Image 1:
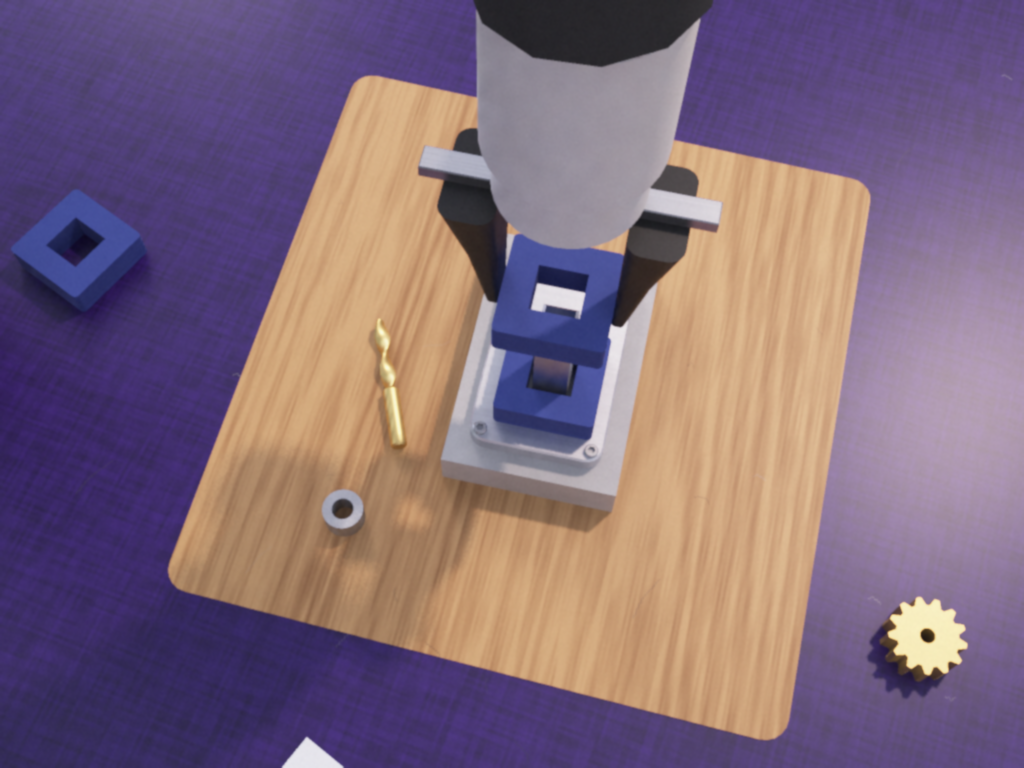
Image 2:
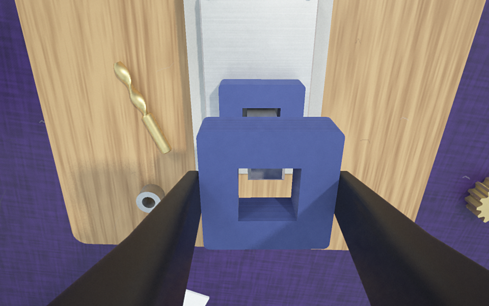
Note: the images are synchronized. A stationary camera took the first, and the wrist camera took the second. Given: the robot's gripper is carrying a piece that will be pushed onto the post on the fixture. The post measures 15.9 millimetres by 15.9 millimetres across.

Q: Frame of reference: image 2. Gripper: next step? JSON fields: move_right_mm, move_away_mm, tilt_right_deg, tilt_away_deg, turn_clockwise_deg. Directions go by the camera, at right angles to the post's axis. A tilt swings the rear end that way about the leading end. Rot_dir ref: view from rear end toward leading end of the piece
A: {"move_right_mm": 1.1, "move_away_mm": 0.6, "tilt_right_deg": 0, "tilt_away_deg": 0, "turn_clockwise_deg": 0}

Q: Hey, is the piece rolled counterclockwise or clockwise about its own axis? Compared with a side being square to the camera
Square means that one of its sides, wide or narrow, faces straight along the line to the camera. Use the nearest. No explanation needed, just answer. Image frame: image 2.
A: Clockwise
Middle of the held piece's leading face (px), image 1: (556, 309)
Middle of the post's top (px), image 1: (558, 321)
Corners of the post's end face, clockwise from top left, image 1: (546, 305), (576, 311), (570, 338), (539, 332)
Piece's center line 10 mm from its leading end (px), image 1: (558, 298)
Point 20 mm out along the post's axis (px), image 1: (560, 298)
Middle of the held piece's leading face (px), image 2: (265, 174)
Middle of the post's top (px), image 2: (266, 165)
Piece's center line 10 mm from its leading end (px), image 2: (267, 187)
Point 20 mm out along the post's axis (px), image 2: (270, 189)
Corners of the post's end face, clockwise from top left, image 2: (251, 150), (283, 150), (281, 178), (251, 178)
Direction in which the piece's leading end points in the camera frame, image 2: [-0.01, -0.41, 0.91]
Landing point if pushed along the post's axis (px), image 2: (264, 164)
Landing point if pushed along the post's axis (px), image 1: (555, 320)
